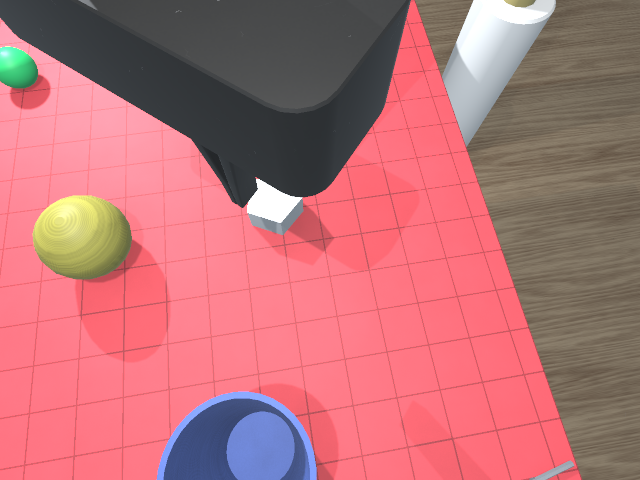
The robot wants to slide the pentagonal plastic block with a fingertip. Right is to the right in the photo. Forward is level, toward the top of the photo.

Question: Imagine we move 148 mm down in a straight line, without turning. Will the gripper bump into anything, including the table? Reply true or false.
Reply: true
